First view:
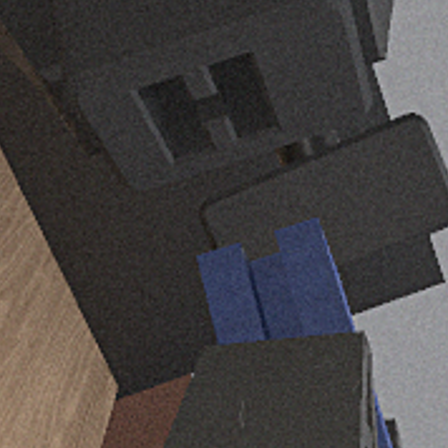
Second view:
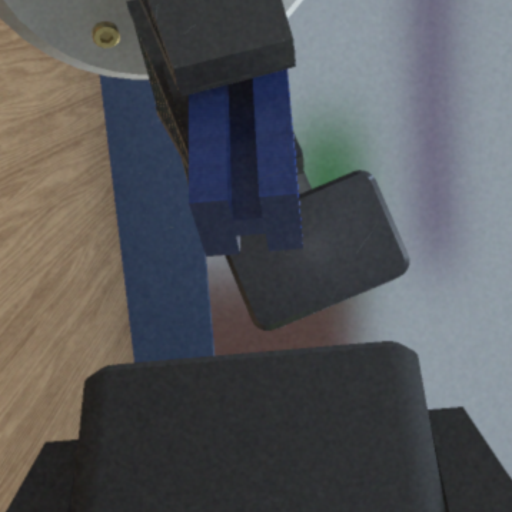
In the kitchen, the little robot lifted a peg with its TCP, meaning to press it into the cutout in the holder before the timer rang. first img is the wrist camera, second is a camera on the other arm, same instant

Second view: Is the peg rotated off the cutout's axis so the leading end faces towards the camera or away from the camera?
Away
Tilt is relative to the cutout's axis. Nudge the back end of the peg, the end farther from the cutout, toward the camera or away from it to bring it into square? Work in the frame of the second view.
Away from it
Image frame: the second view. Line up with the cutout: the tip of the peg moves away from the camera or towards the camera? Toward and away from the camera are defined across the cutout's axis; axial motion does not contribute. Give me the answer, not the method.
Away
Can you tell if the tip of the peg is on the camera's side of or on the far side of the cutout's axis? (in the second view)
Camera's side
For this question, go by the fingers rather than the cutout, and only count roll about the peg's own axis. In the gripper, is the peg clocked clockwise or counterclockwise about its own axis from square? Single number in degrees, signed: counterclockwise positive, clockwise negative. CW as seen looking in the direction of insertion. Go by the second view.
0
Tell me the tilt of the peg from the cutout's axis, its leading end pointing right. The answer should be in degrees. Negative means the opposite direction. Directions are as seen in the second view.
0
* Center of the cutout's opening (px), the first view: [209, 112]
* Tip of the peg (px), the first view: [270, 263]
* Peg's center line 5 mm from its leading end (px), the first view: [282, 305]
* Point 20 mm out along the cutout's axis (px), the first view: [246, 254]
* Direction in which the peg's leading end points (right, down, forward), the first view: [-0.27, -0.87, 0.42]
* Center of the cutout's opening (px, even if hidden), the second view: [237, 396]
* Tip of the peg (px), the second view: [249, 227]
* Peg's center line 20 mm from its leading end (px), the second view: [243, 99]
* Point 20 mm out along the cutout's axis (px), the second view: [233, 242]
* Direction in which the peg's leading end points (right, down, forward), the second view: [0.07, 0.87, -0.49]
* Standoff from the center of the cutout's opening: 0.0212 m
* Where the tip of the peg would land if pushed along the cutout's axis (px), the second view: [255, 390]
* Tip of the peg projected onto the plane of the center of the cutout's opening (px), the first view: [230, 113]
